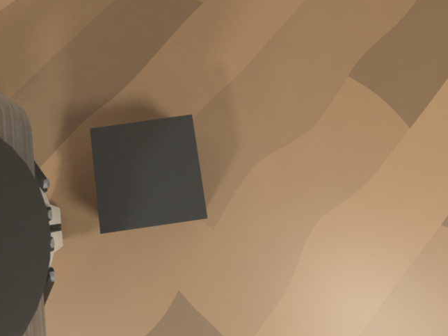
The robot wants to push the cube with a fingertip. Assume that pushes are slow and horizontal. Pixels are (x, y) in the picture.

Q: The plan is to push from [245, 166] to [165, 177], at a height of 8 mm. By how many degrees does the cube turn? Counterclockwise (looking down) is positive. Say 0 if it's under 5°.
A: 0
